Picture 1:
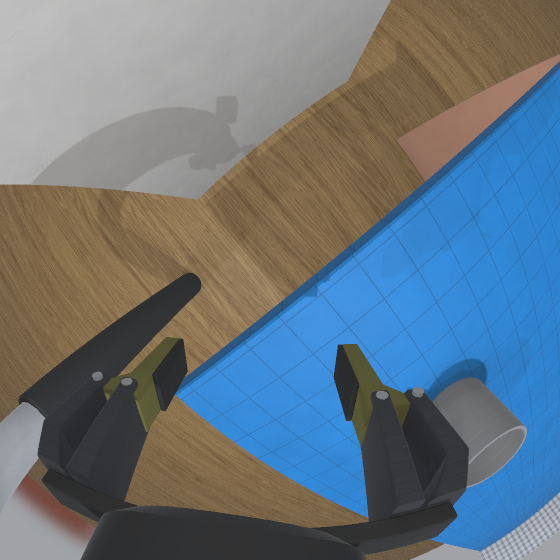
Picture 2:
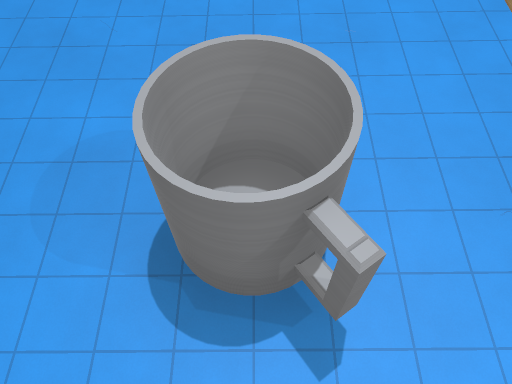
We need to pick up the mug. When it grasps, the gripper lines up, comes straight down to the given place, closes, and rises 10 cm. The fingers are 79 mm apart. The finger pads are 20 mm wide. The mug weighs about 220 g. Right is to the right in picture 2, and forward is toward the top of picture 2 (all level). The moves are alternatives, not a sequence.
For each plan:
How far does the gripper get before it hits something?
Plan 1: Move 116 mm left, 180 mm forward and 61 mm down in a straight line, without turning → All the way
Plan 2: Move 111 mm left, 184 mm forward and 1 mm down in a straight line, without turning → All the way
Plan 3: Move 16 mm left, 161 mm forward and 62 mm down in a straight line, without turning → About 131 mm
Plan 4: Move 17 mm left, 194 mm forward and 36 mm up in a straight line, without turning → All the way
